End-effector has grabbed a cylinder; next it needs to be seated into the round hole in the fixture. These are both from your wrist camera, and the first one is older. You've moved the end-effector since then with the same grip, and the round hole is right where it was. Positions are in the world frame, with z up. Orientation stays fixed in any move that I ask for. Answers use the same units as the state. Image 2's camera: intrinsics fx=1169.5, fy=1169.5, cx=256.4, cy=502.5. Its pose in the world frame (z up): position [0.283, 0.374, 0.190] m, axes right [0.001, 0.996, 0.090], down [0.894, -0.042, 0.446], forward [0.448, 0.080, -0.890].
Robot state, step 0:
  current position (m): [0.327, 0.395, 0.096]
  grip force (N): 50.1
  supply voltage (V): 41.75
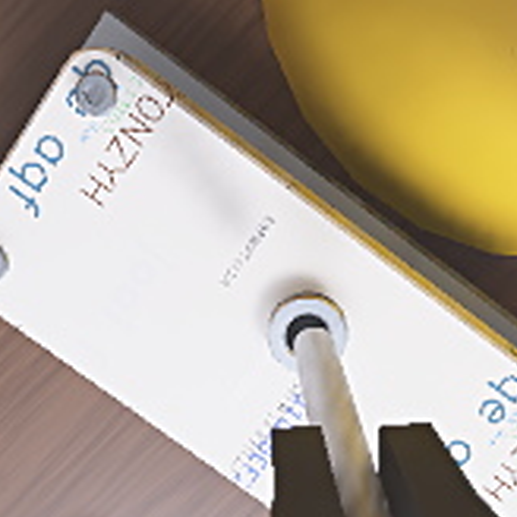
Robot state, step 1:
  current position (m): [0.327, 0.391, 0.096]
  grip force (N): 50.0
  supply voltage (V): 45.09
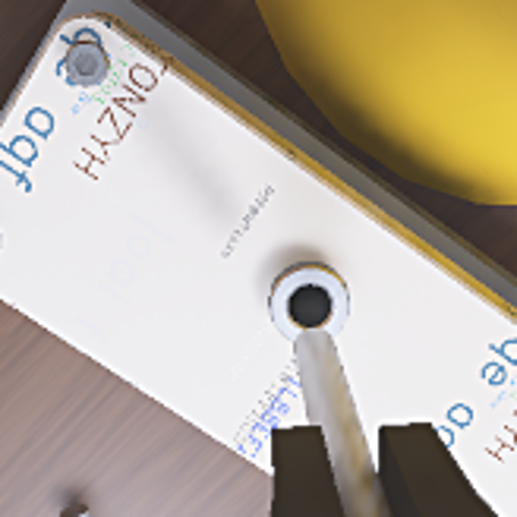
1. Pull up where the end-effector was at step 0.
[0.327, 0.395, 0.096]

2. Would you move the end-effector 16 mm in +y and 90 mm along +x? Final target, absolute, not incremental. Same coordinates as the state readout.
[0.417, 0.407, 0.096]

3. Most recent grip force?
50.0 N
